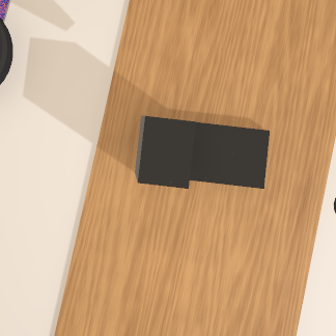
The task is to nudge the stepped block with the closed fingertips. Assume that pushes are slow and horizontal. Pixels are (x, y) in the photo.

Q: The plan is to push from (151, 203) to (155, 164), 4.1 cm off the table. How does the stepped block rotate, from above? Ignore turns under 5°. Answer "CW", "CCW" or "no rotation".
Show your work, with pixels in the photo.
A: In the photo, it goes mostly up.
The center of mass is at (178, 150). Projected to the push's height, it's at (182, 152).
The push's line passes left of the center of mass.
Pushing up, left of the center of mass, turns it clockwise.
Answer: CW
